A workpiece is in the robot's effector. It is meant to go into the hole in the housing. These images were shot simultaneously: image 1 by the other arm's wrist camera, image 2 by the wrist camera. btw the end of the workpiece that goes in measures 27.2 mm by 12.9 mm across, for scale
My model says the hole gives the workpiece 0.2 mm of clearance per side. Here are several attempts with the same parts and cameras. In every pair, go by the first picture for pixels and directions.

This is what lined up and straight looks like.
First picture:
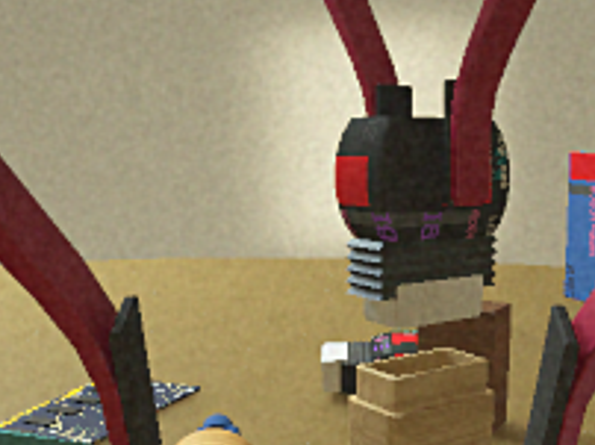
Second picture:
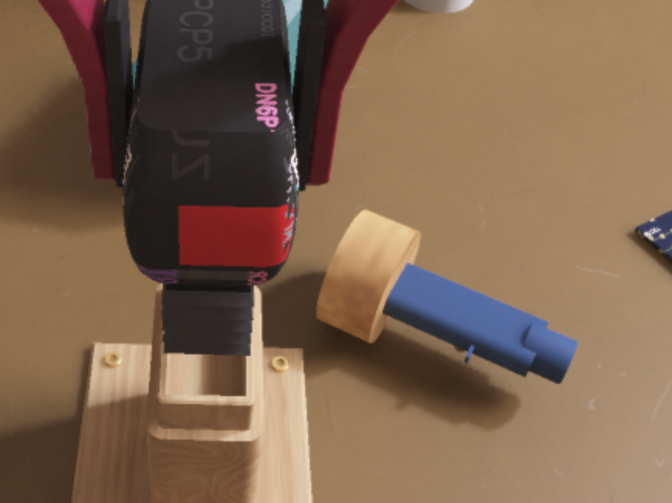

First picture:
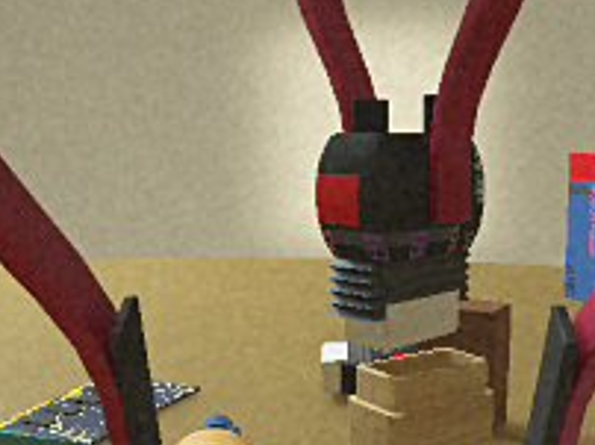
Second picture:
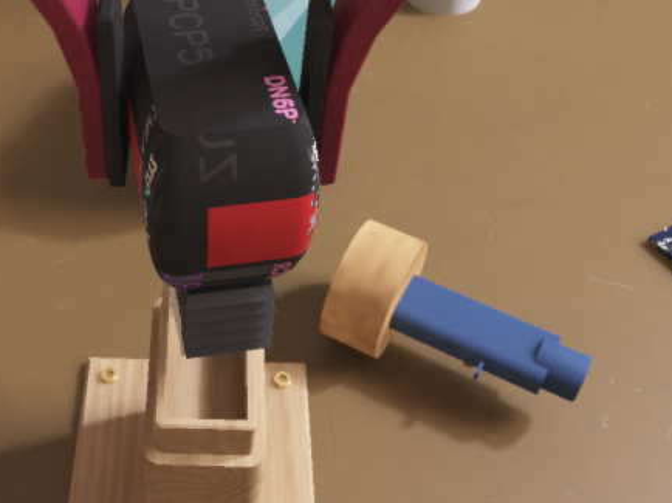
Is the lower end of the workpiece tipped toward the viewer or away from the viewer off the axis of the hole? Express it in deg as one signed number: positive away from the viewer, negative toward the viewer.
0
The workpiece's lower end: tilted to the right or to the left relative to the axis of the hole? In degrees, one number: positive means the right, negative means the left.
0
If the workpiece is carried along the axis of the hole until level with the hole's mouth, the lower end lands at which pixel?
(402, 366)

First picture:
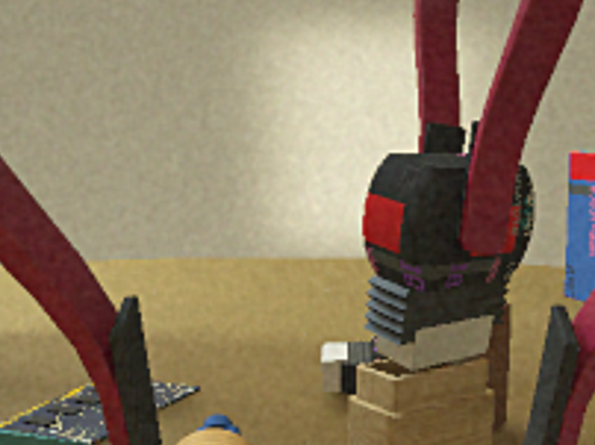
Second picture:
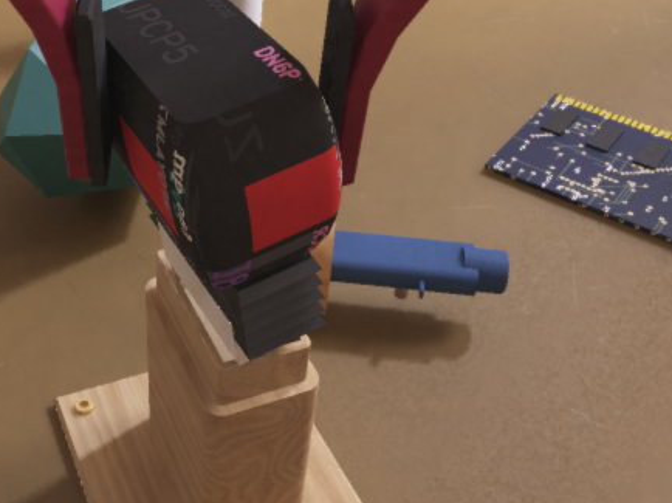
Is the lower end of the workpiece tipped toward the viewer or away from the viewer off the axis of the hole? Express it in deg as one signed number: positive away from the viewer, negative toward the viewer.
7
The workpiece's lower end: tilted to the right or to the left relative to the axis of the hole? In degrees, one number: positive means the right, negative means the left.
-7
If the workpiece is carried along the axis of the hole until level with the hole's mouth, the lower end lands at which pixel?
(432, 360)

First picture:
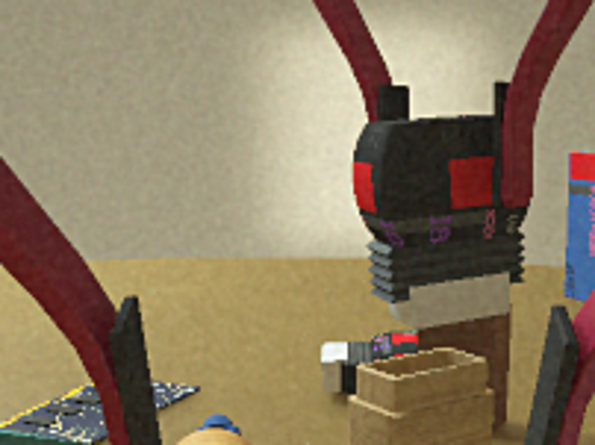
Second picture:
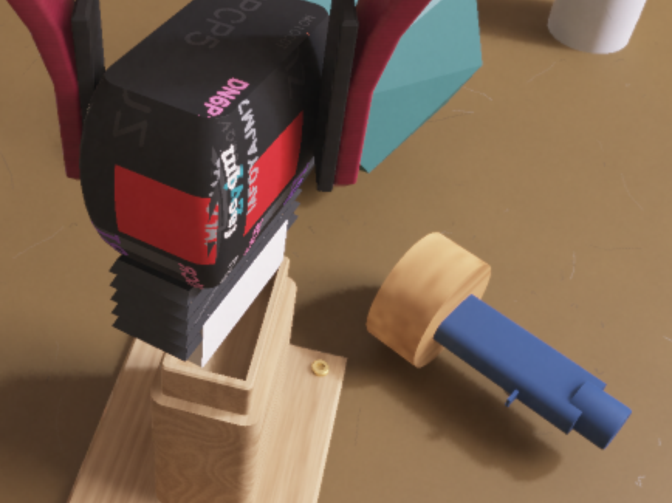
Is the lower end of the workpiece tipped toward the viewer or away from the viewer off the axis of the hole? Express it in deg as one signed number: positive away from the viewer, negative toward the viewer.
4
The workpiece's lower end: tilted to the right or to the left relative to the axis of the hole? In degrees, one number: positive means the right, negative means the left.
4
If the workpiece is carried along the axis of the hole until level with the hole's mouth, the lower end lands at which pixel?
(449, 358)

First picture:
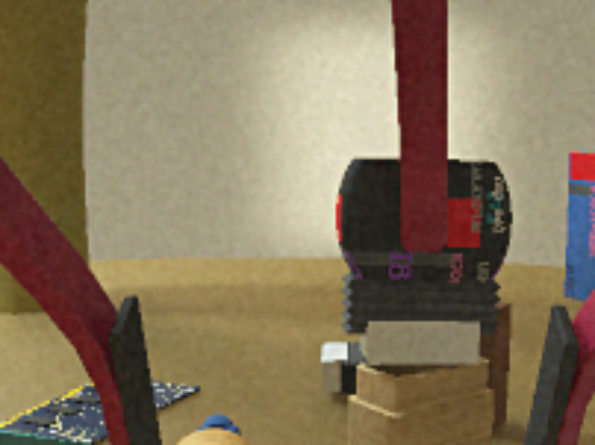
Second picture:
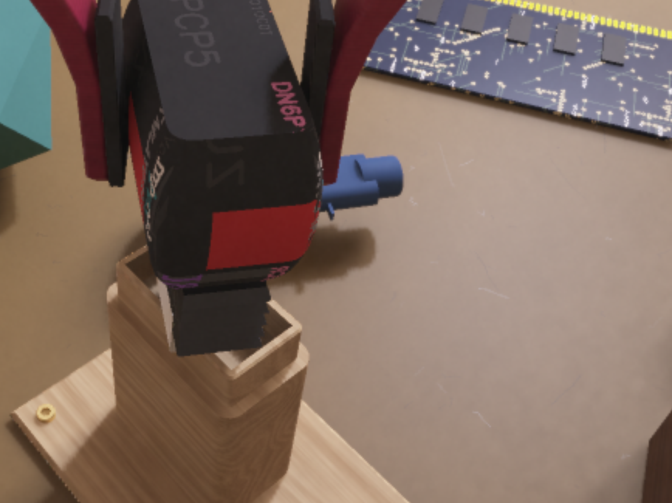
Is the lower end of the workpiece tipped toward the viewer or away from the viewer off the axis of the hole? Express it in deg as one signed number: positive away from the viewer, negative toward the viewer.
-3
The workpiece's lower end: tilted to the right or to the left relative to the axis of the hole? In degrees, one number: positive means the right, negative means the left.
-1
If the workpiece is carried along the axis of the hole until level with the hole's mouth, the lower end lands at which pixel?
(418, 364)

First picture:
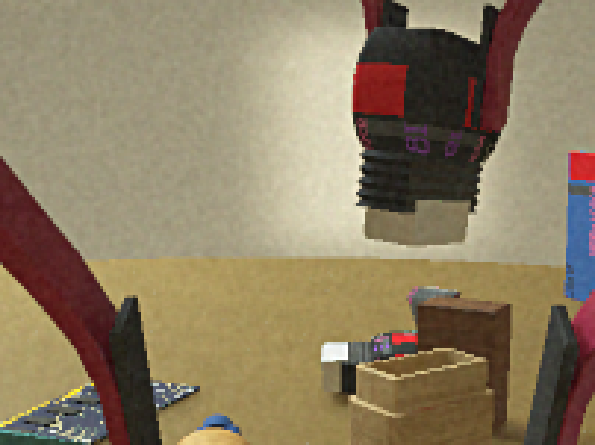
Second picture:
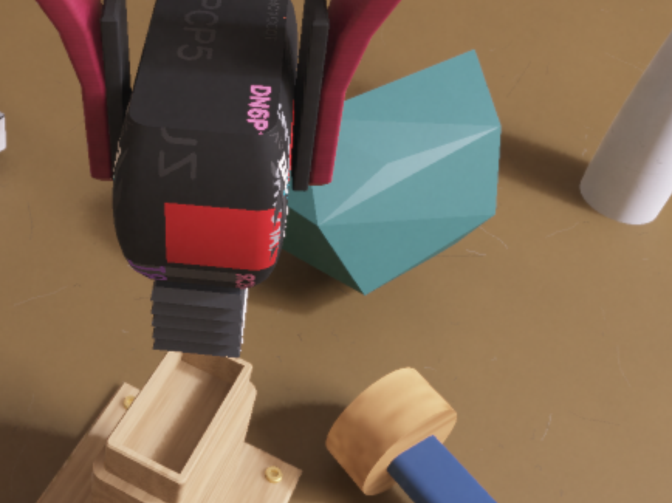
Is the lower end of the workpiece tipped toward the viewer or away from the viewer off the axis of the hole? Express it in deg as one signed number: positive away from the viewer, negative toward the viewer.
-1
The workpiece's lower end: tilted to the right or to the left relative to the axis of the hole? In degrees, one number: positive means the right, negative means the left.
-7
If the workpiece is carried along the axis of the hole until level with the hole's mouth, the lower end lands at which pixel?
(415, 362)
